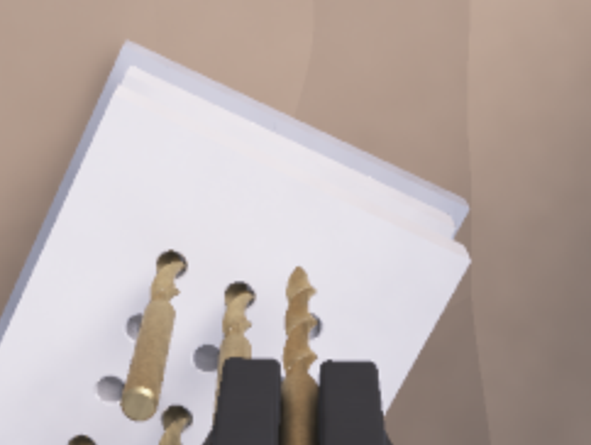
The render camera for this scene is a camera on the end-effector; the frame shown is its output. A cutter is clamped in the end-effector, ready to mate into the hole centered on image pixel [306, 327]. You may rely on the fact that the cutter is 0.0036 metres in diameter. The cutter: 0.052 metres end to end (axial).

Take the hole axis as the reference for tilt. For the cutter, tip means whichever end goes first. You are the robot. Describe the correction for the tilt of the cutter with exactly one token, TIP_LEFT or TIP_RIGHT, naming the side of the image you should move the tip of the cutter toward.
TIP_LEFT
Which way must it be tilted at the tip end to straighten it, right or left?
left
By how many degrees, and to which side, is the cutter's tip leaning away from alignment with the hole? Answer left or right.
2 degrees, right
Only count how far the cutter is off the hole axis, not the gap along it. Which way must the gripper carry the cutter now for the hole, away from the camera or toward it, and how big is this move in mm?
Away from the camera, 10 mm.
